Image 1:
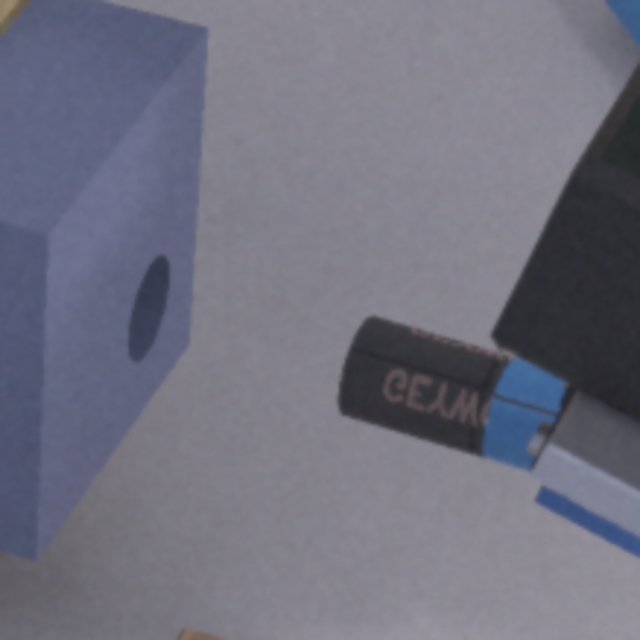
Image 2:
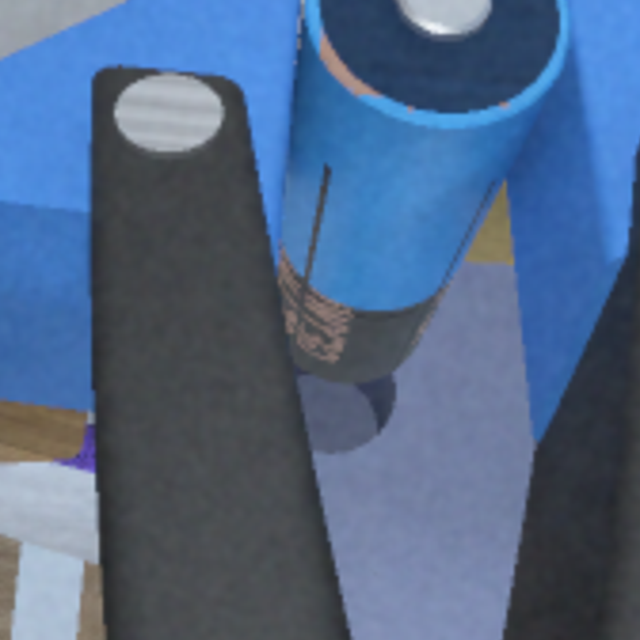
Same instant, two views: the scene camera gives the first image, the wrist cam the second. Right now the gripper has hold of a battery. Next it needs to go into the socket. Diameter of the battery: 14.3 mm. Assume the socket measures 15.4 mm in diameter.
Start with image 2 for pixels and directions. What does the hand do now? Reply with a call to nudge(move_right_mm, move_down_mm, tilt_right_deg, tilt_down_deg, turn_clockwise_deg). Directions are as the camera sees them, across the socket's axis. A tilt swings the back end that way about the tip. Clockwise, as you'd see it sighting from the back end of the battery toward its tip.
nudge(0.3, 0.3, -1, 1, 0)
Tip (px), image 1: (355, 364)
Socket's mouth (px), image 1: (149, 308)
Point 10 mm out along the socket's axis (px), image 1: (217, 326)
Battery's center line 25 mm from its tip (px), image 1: (528, 416)
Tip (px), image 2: (347, 310)
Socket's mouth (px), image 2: (329, 389)
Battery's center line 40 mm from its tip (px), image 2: (413, 97)
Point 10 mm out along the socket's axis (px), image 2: (335, 368)
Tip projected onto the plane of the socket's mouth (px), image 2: (327, 387)
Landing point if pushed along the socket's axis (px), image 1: (149, 309)

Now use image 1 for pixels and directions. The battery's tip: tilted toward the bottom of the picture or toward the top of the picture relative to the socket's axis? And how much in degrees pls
Up, 2 degrees

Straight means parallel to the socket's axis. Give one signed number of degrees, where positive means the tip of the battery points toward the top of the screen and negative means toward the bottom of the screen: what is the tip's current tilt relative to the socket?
2
